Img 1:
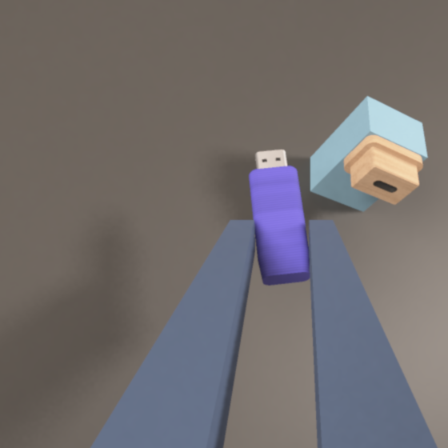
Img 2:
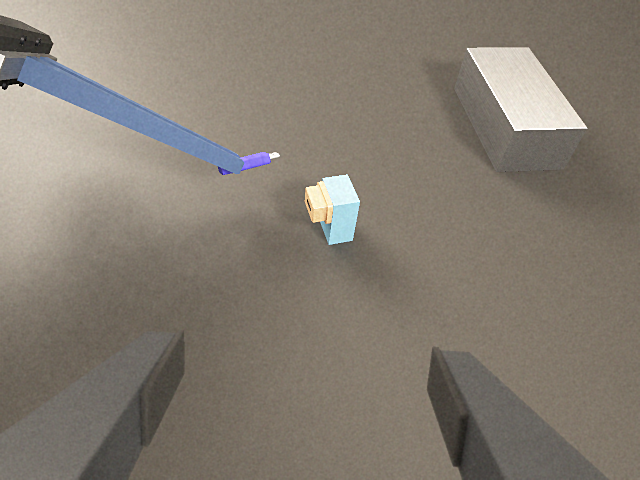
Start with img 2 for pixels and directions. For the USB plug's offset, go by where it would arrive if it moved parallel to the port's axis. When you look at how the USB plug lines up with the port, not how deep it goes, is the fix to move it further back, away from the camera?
No

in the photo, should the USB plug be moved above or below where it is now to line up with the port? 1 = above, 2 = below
2

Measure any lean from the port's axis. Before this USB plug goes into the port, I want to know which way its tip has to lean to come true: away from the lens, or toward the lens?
Toward the lens

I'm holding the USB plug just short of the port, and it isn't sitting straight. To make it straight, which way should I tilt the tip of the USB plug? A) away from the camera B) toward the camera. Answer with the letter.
B

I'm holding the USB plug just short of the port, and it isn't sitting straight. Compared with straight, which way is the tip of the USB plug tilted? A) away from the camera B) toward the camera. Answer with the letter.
A

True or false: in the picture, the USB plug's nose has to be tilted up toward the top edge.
False

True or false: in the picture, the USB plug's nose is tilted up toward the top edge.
True
